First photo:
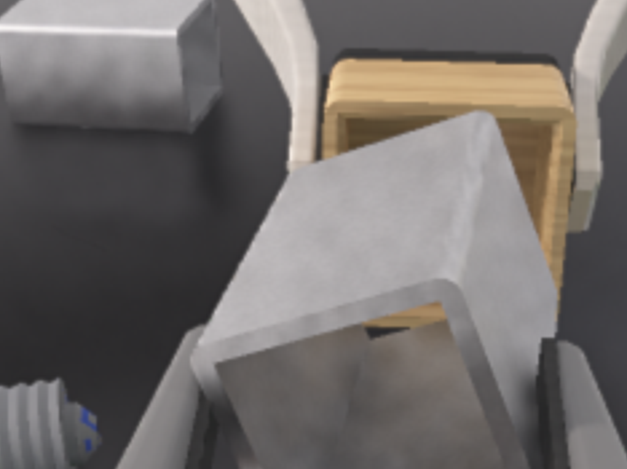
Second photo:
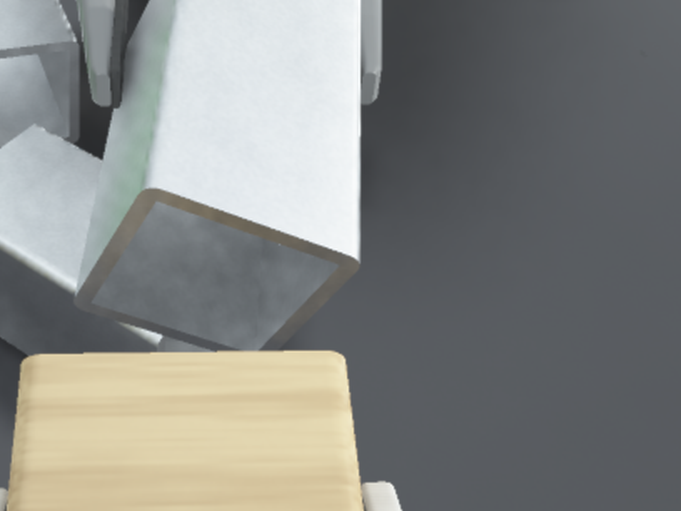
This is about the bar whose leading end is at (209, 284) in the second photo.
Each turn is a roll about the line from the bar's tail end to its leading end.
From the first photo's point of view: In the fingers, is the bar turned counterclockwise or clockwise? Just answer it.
Counterclockwise
